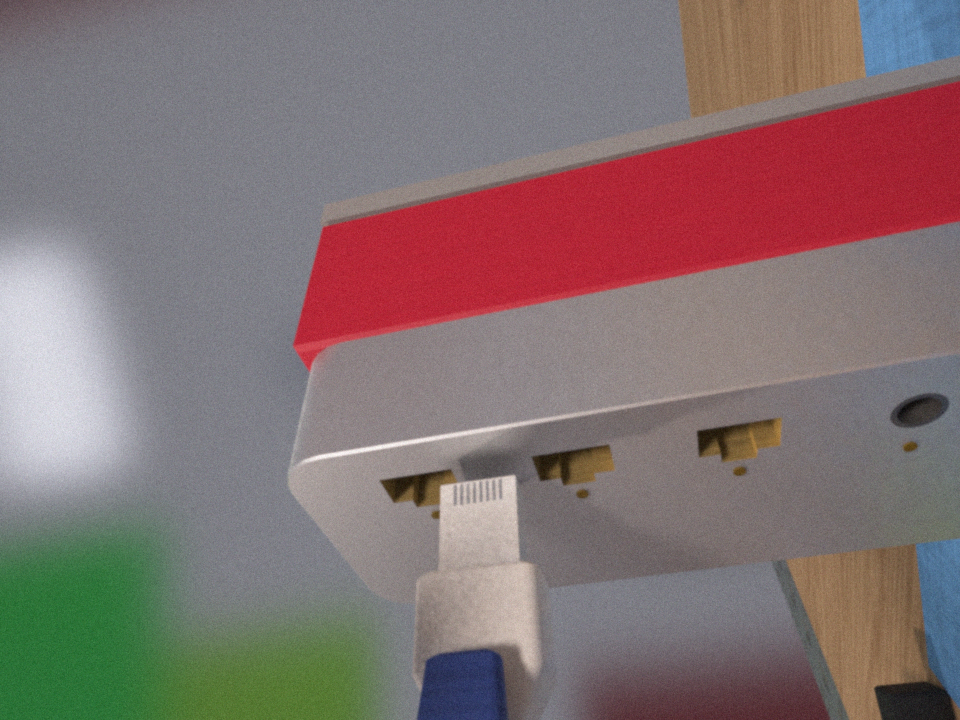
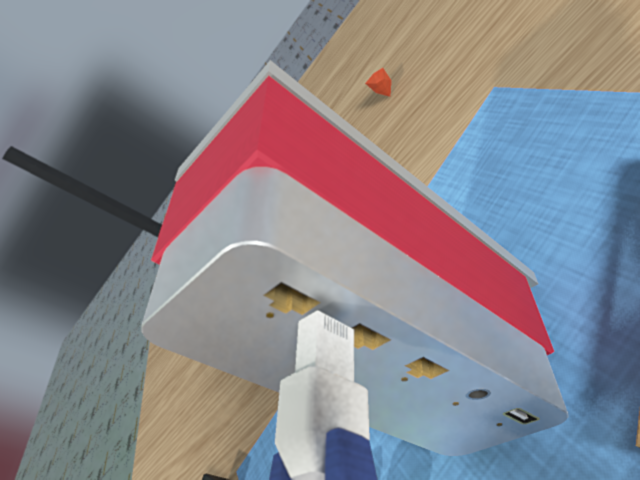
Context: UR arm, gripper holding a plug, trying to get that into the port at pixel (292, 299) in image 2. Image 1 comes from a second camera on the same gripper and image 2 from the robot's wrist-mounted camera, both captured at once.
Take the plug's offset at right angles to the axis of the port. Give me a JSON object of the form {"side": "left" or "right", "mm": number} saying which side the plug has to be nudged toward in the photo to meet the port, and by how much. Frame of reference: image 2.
{"side": "left", "mm": 8.1}
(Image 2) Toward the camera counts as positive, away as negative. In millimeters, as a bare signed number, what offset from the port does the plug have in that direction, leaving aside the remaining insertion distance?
-6.3
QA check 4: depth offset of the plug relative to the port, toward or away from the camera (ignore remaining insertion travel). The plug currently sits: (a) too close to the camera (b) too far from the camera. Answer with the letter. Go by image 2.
b
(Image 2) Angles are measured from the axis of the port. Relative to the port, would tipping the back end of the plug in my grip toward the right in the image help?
Yes
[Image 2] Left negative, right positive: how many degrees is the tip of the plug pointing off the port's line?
2°
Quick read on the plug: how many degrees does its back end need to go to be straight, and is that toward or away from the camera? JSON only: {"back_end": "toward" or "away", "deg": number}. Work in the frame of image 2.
{"back_end": "toward", "deg": 2}
